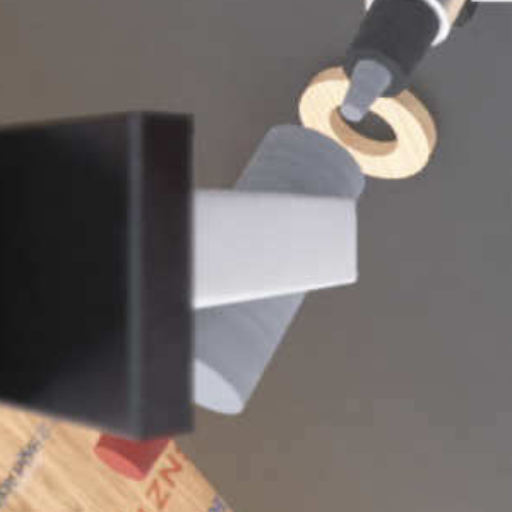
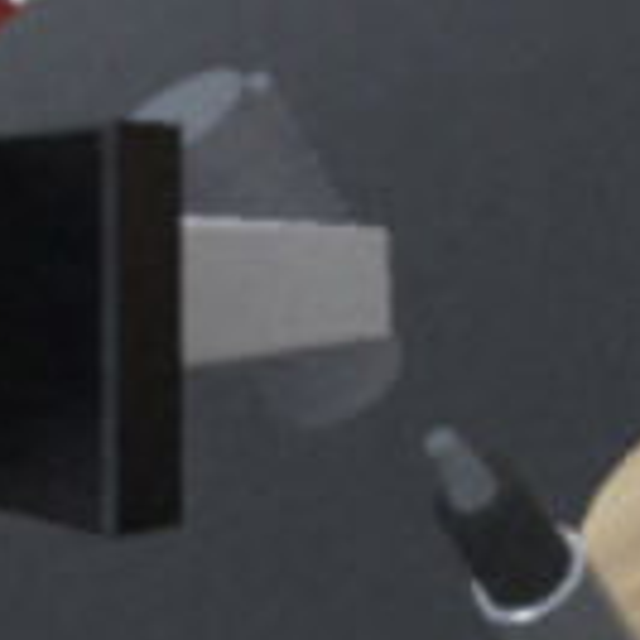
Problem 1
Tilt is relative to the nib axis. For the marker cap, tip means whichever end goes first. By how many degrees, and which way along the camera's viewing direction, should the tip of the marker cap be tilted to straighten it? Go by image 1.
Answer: 2.7° away from the camera
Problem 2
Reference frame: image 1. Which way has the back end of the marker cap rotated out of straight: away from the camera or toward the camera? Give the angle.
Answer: Away from the camera, 2.7°
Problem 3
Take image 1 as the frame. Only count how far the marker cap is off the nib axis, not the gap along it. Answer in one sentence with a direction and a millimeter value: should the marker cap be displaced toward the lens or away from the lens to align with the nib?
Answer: It should be displaced 5.1 mm away from the lens.
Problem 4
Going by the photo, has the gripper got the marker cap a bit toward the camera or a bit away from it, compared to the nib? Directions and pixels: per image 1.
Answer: A bit toward the camera, 5.1 mm.
